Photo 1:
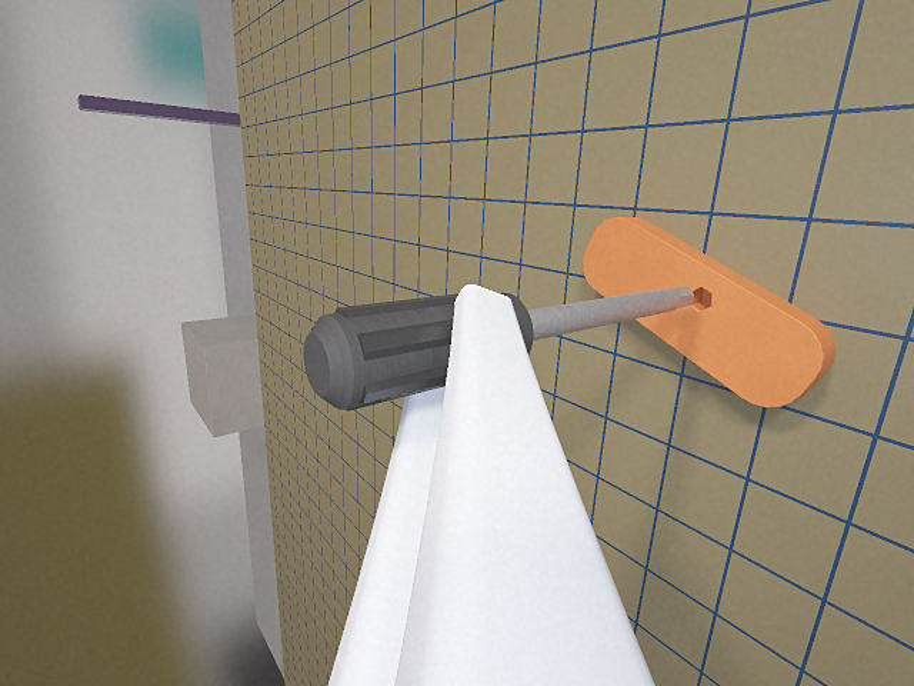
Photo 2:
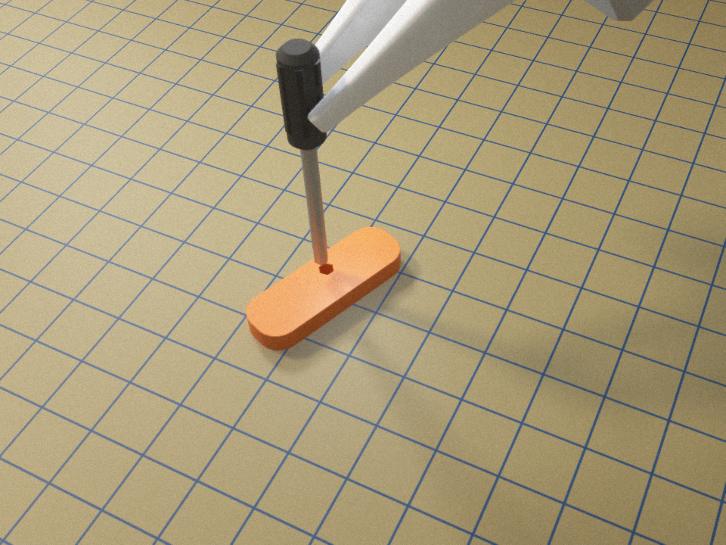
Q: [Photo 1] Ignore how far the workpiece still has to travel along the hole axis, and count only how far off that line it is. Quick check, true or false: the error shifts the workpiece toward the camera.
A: False

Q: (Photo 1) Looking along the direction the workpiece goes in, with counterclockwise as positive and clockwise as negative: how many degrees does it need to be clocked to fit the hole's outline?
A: 14°

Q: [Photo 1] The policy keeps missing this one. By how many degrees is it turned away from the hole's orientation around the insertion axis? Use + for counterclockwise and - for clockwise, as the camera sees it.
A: -14°

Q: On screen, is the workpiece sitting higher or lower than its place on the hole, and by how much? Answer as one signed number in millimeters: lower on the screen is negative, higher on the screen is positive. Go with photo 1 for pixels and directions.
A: +2 mm

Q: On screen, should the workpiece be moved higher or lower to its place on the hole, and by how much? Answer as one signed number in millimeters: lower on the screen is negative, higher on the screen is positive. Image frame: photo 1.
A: -2 mm
